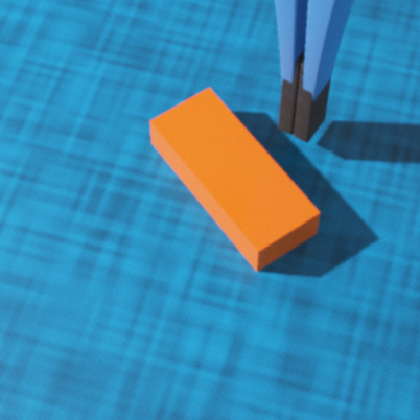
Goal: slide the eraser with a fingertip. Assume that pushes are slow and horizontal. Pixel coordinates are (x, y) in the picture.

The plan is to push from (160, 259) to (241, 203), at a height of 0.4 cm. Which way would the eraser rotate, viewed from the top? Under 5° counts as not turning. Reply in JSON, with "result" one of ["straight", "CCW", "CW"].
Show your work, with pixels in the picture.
In the picture, it goes mostly right.
The center of mass is at (232, 176).
The push's line passes below the center of mass.
Pushing right, below the center of mass, turns it counterclockwise.
Answer: {"result": "CCW"}
